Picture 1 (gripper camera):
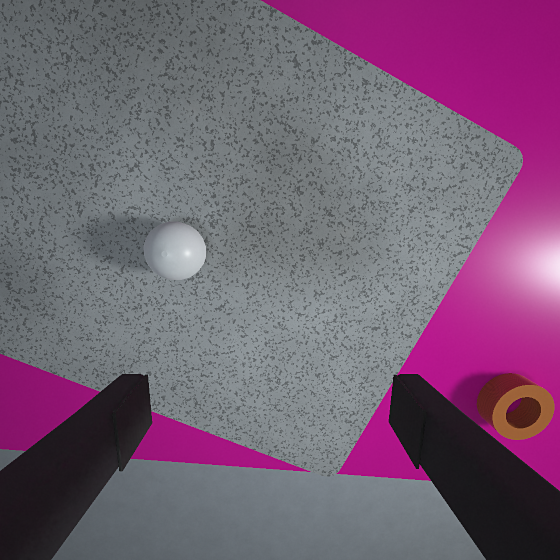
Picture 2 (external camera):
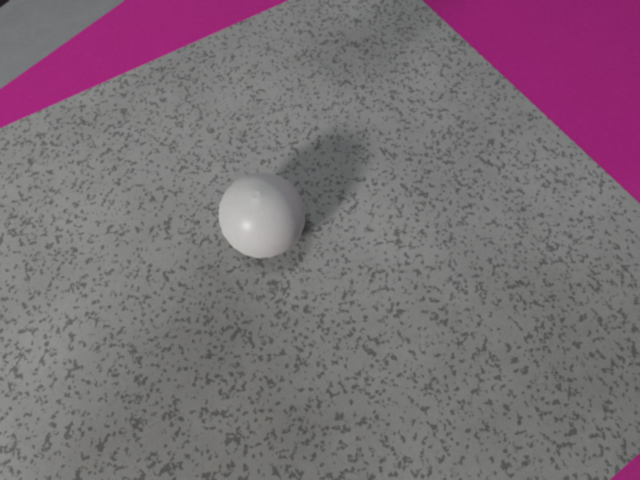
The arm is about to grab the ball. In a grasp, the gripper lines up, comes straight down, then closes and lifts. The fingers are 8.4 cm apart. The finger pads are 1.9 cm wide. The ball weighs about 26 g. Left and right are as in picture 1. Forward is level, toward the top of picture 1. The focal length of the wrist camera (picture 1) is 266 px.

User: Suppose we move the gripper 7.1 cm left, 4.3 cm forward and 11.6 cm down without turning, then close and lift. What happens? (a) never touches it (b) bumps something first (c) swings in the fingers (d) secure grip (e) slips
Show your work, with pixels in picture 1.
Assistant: Open fingertips: (118, 248) and (233, 249)
Their height above the table: 2.6 cm
Way in: clear.
The fingers overlap it by 1.8 cm from their tips.
Width at the pads: 4.2 cm
Once gripped, the pads press on it about 10° from head-on.
Weight: about 26 g
Center of mass: (176, 251), 0.2 cm horizontally from the middle of where it's gripped
The pads can hold that.
Answer: d

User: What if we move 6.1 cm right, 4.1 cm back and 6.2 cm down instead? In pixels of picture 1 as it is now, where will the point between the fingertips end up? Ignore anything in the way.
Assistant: (372, 393)

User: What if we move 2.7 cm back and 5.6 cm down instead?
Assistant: (272, 379)
